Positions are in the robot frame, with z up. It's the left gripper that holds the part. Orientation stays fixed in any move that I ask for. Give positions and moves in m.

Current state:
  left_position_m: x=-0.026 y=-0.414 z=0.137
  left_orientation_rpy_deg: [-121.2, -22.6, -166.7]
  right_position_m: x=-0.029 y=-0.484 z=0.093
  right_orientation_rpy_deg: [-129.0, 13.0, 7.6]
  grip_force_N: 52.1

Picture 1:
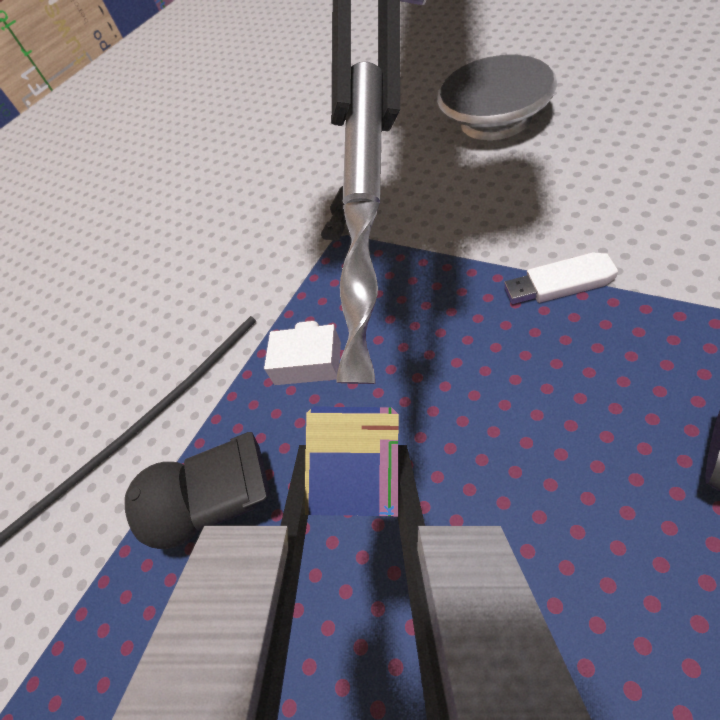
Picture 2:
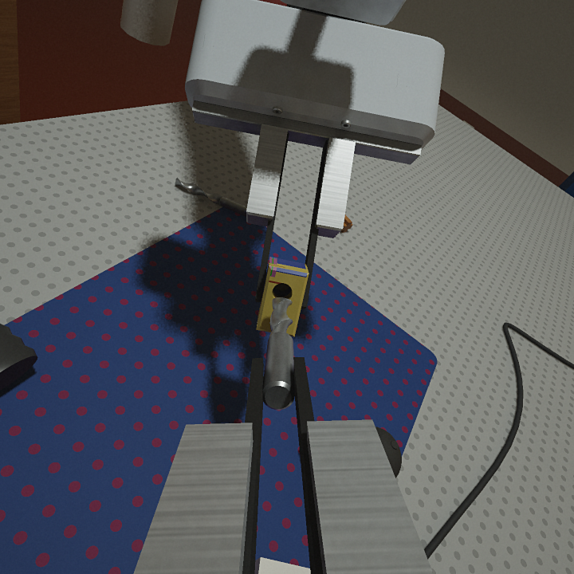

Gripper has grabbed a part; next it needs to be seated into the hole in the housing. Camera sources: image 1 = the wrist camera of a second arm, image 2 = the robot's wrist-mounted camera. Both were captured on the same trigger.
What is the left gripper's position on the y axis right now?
-0.414

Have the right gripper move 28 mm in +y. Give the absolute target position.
x=-0.029 y=-0.456 z=0.093
